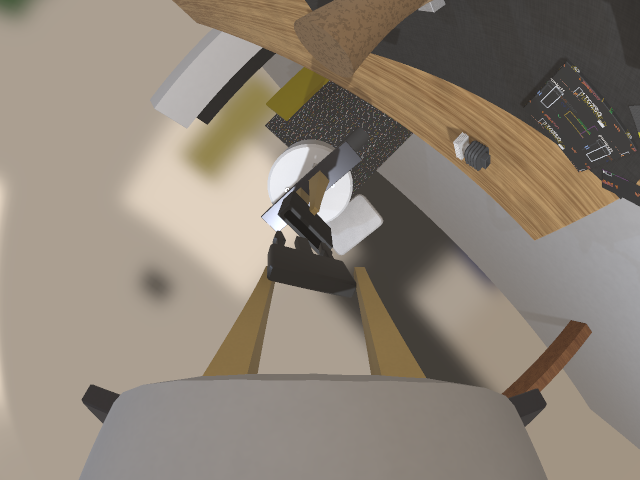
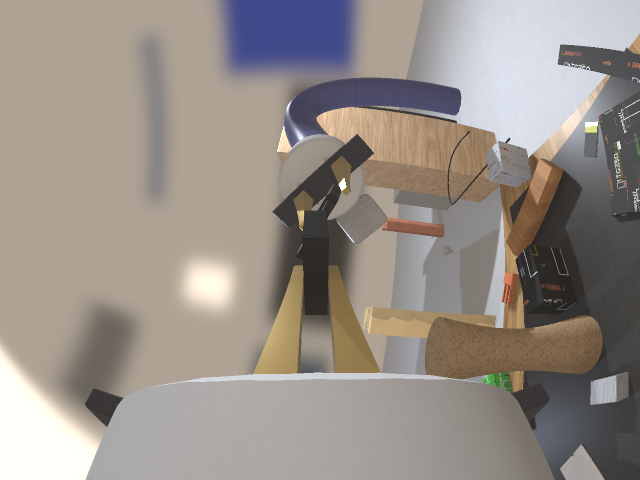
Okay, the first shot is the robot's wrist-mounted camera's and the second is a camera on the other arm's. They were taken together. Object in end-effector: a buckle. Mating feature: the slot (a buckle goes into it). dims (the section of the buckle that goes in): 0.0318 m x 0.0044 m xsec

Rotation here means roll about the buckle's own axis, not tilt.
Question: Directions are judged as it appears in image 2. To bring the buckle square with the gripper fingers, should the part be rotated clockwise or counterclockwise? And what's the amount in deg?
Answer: 18 degrees clockwise
